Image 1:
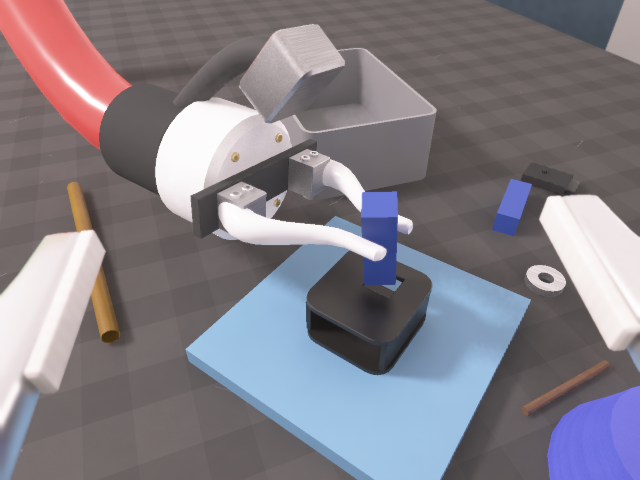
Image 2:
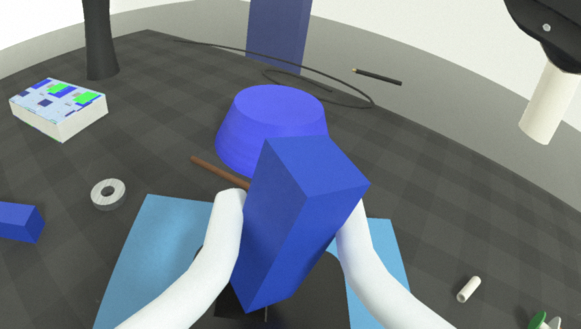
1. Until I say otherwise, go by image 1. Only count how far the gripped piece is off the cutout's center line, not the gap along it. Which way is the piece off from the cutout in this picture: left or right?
left

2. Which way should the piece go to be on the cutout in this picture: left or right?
right

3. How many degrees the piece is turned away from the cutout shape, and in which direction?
30° counterclockwise

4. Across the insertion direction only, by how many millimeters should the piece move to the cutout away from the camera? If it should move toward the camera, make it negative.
+4 mm

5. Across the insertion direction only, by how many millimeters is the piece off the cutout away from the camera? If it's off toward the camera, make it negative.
-4 mm

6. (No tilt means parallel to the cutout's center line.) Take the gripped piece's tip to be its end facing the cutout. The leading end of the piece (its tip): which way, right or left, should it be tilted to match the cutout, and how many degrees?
Left, 4°

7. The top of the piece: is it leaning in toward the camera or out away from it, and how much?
In toward the camera, 9 degrees

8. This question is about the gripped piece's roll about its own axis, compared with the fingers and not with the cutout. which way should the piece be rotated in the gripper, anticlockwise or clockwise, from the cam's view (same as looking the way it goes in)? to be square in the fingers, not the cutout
clockwise

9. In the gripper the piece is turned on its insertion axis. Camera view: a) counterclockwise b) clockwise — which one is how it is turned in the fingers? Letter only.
a
